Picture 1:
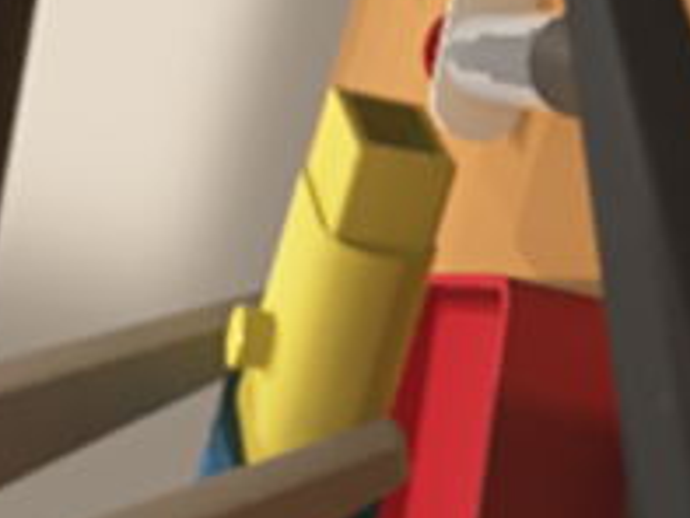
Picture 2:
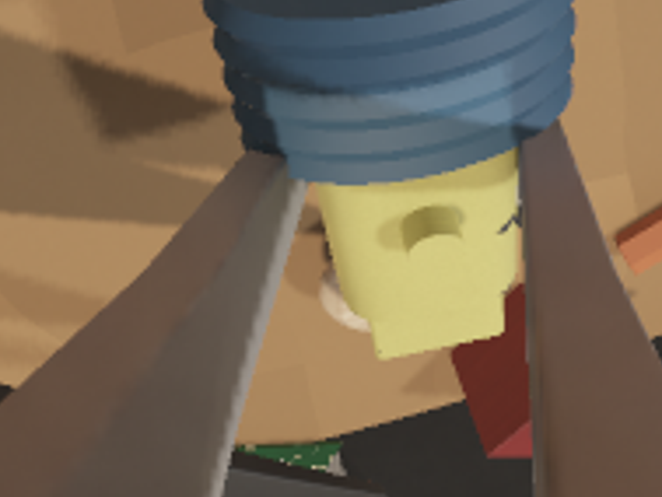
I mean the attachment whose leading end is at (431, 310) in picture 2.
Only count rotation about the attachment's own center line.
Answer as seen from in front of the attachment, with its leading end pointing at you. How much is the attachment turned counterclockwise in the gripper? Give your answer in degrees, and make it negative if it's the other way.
-13

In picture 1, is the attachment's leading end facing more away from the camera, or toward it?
Toward

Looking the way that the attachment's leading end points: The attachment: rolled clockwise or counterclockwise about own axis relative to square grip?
Counterclockwise

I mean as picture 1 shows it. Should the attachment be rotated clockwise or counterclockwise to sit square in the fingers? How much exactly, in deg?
13 degrees counterclockwise

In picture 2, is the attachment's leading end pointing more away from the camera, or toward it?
Away

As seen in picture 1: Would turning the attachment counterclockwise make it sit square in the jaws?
Yes
